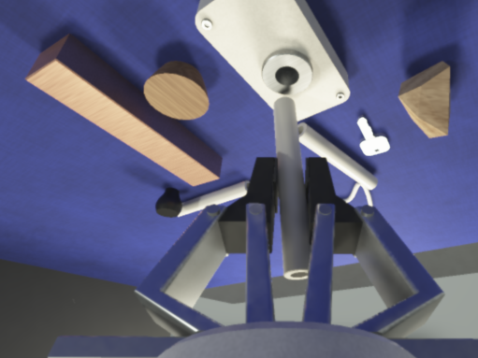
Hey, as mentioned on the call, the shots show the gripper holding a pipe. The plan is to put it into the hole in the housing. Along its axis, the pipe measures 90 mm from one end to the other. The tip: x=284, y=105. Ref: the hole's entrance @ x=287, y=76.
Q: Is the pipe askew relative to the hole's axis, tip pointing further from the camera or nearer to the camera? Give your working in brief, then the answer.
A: If it were straight, the pipe would be seen about 46° from end-on
It's seen about 43° from end-on
Its back end leans 46 - 43 = 3° nearer to the camera, so its tip points further from the camera
Final answer: Further
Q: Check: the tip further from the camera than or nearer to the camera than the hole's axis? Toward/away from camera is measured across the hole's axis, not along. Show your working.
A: Tip at x=284, y=105, hole at x=287, y=76
Gap along the axis ≈ 4.1 mm
Pushed straight in, it lands at x=284, y=99
Its miss has a component of 23.6 px further from the camera
Scale that way ≈ 1.51 px/mm
Offset = 23.6 / 1.51 = 15.6 mm
Final answer: Further
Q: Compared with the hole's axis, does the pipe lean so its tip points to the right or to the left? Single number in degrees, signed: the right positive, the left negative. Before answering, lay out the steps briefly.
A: Tip at x=284, y=105
50 mm back along its center line: x=291, y=184
If it were straight, that would be at x=282, y=188
The difference has a component of 9.2 px to the right
At about 2.26 px/mm, that's 9.2 / 2.26 = 4.1 mm
Its back end leans asin(4.1 / 50) = 5° that way, so its tip points to the left
Final answer: -5
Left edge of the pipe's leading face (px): x=273, y=105
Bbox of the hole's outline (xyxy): [274, 66, 299, 85]
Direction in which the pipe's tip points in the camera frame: [-0.08, -0.84, 0.53]
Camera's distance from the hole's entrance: 16.4 cm
